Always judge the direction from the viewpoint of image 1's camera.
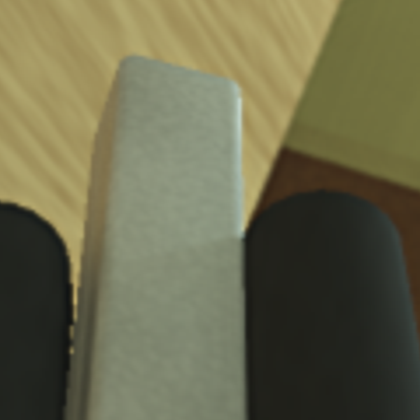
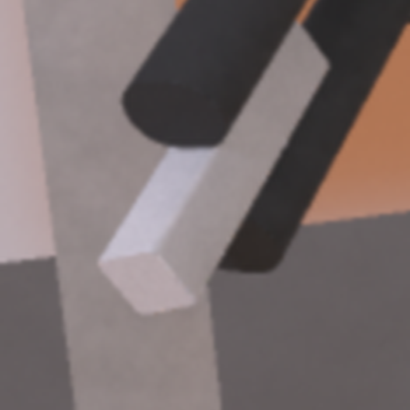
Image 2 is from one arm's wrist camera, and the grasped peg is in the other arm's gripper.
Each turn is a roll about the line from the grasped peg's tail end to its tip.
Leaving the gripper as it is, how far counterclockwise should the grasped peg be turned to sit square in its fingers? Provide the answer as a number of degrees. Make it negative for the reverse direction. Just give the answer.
18
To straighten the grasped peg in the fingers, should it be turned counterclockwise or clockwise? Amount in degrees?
18 degrees counterclockwise
